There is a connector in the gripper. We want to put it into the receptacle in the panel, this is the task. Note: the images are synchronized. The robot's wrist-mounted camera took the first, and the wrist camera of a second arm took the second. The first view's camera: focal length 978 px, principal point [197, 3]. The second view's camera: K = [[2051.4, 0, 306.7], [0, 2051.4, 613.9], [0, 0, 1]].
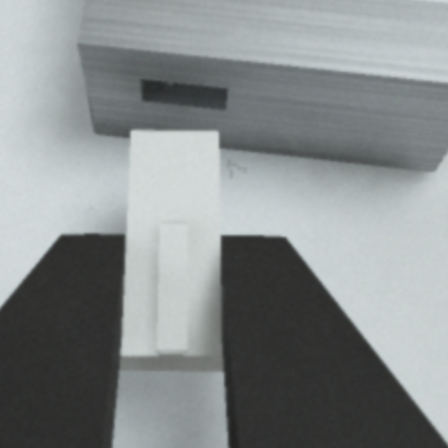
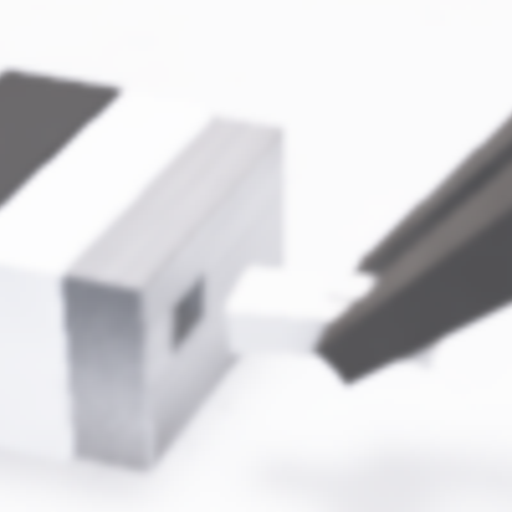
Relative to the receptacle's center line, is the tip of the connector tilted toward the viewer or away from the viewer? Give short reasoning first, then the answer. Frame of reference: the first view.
If it were straight, the connector would be seen about 68° from end-on
It's seen about 64° from end-on
Its rear end leans 68 - 64 = 4° toward the viewer, so its tip points away from the viewer
Answer: Away
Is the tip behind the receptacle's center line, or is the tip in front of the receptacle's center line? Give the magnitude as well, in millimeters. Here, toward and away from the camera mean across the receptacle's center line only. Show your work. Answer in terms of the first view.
The first view: tip at [174, 140], receptacle at [184, 95]
The second view: tip at [239, 310], receptacle at [188, 313]
Let g be the gap along the axis, d the offset away from the first view's camera, and s the offset to the right in the first view
s ≈ -0.4 mm
In the first view it looks 6.2 mm out along the axis: 0.91 g + 0.42 d = 6.2
In the second view it looks -1.7 mm across the axis (down is positive): 0.87 d - 0.49 s = -1.7
Solving: g = 7.8 mm, d = -2.2 mm
Answer: 2.2 mm in front
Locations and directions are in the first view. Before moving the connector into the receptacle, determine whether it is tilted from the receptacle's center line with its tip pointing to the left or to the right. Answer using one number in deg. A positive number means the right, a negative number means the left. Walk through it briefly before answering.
Tip at [174, 140]
20 mm back along its center line: [172, 290]
If it were straight, that would be at [154, 292]
The difference has a component of 17.4 px to the right
At about 8.19 px/mm, that's 17.4 / 8.19 = 2.1 mm
Its rear end leans asin(2.1 / 20) = 6° that way, so its tip points to the left
Answer: -6
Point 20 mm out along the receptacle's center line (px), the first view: [165, 235]
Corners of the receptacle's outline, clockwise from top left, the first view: [140, 78], [228, 88], [225, 110], [141, 101]
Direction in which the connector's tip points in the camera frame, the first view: [0.00, -0.83, 0.56]
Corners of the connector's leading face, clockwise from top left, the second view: [248, 269], [251, 311], [229, 351], [225, 308]
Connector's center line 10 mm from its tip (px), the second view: [308, 315]
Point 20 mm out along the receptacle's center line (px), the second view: [321, 339]
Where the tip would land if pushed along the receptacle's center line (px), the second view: [187, 299]
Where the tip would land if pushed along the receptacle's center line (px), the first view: [181, 87]
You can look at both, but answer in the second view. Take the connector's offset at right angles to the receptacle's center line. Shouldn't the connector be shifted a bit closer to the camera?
No
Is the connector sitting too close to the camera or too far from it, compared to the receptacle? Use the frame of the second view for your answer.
Too close
